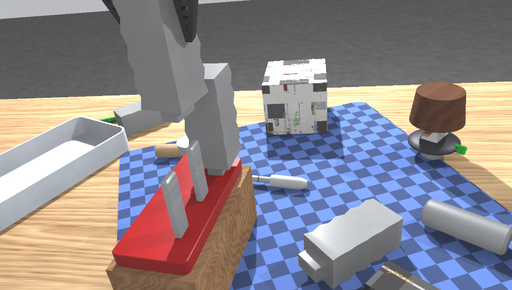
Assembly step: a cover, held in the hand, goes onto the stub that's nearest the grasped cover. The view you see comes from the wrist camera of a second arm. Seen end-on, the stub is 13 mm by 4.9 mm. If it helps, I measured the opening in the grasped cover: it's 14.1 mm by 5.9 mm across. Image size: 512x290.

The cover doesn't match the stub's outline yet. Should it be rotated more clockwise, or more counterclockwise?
It should be rotated more counterclockwise.
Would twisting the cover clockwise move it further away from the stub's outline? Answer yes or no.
Yes
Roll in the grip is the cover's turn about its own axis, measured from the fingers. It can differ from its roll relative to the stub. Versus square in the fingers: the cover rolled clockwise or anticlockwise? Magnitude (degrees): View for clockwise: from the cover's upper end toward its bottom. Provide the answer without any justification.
clockwise, 8°
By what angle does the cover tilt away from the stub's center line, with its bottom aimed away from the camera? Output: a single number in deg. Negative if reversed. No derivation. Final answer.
0
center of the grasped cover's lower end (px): (179, 115)
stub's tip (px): (191, 143)
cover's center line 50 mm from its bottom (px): (162, 37)
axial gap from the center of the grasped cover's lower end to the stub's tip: 21 mm
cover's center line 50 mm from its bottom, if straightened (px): (162, 37)
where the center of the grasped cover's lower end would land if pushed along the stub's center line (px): (185, 143)
